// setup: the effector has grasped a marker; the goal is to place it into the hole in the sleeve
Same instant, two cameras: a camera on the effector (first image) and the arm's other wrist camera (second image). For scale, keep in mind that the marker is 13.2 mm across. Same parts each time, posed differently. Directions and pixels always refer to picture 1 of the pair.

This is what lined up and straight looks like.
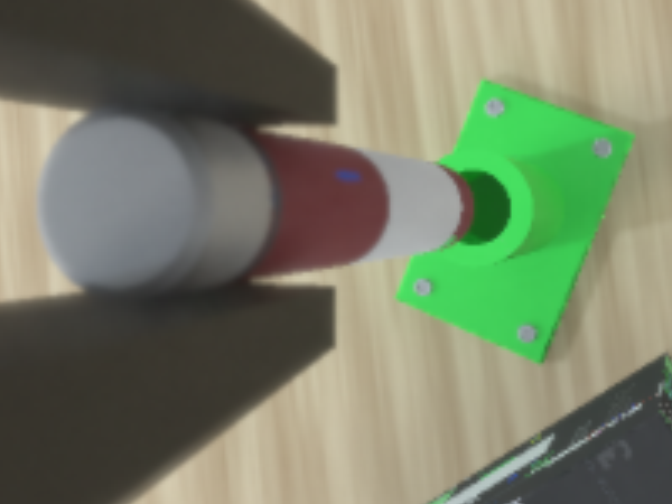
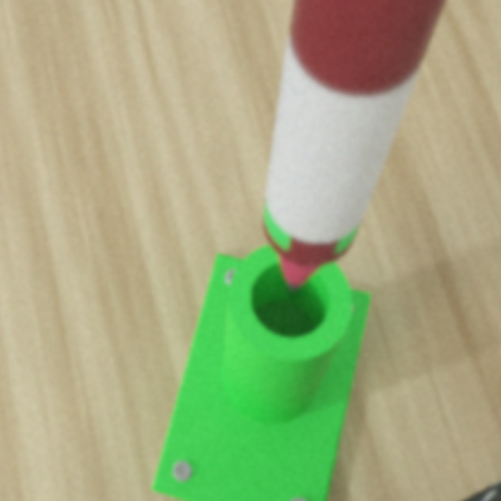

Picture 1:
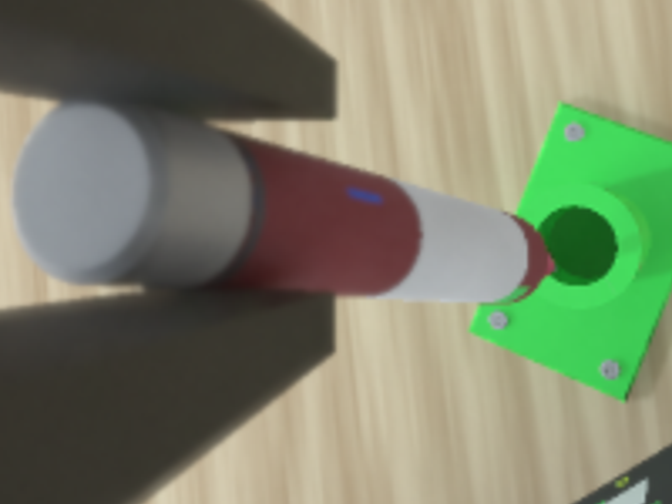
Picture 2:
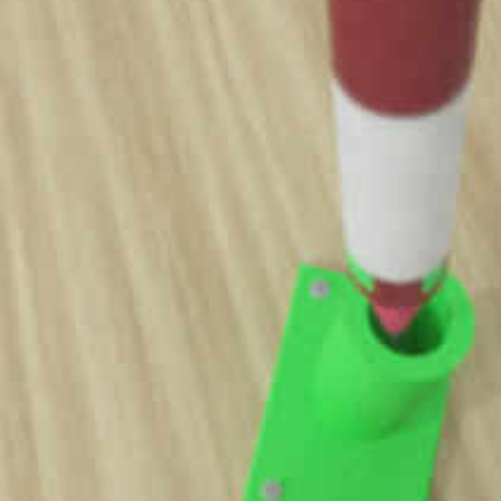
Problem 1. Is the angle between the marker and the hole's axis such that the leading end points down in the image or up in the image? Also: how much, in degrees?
5° down

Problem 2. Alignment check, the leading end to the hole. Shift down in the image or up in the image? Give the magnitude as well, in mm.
3.5 mm up
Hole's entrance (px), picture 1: (575, 245)
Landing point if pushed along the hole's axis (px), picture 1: (554, 266)
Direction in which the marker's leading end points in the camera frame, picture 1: [0.47, 0.16, 0.87]

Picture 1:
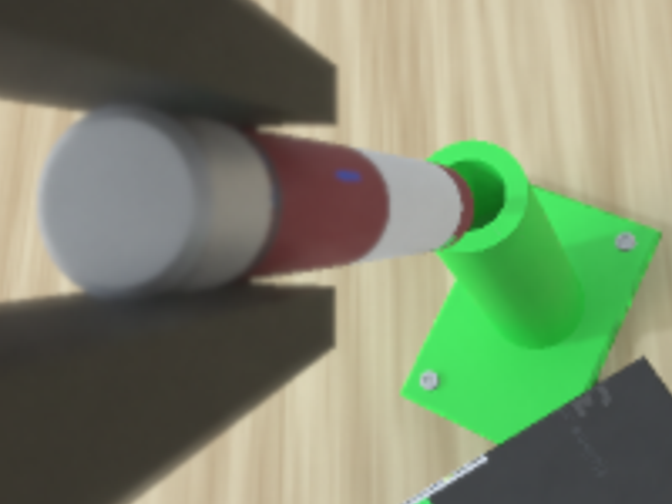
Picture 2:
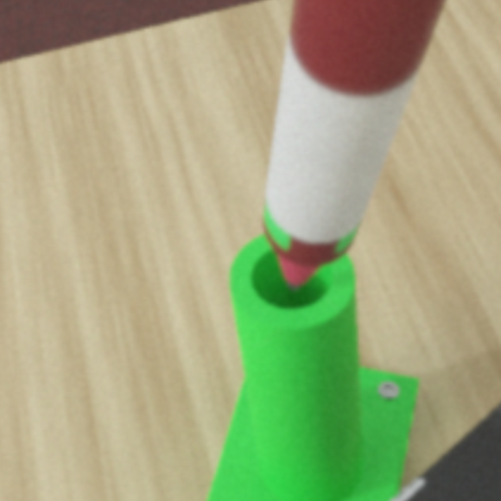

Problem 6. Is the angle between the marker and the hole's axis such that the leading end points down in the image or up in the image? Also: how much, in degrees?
21° up

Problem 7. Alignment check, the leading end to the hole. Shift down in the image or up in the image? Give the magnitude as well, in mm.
2.4 mm up
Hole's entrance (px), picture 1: (467, 195)
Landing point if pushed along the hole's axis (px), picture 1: (466, 208)
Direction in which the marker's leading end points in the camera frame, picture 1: [0.35, 0.08, 0.93]

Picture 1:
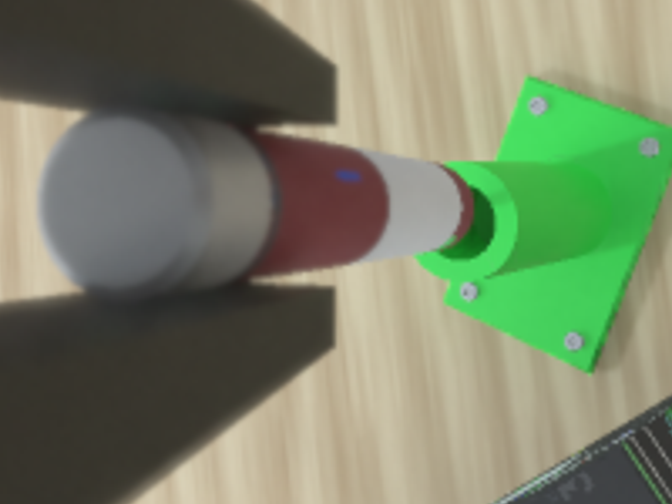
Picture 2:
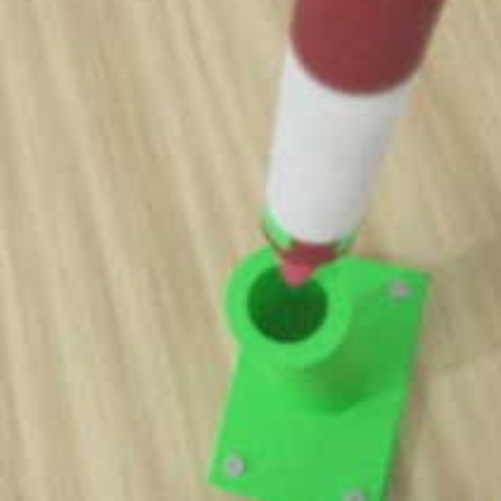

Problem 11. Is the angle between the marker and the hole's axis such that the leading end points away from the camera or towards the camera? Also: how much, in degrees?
11° away

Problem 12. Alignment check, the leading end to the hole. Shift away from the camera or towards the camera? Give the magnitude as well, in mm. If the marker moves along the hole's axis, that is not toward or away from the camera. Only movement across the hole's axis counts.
1.7 mm away
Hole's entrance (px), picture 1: (458, 221)
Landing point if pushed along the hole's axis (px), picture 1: (466, 207)
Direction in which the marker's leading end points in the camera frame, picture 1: [0.35, 0.08, 0.93]

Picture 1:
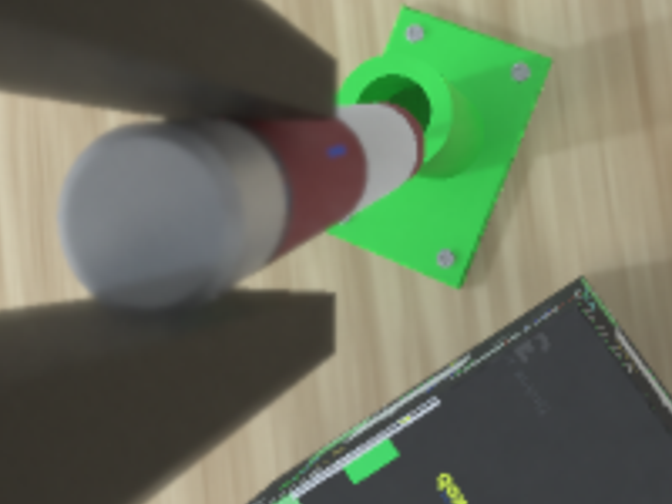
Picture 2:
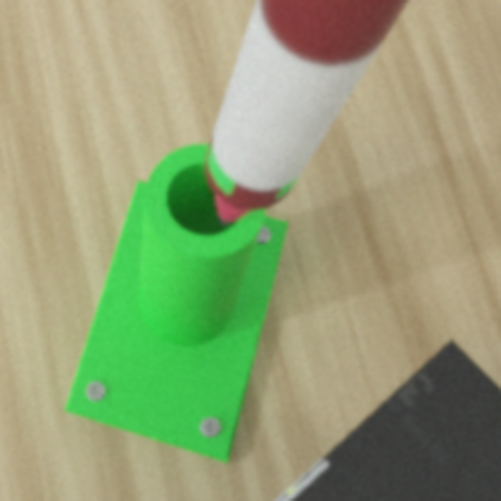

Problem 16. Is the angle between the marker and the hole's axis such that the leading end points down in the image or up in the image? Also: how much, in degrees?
6° up

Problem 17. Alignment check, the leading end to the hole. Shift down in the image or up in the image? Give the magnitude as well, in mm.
4.6 mm up
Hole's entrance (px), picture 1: (392, 112)
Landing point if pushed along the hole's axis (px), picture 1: (408, 137)
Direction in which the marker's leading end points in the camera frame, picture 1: [0.27, -0.01, 0.96]
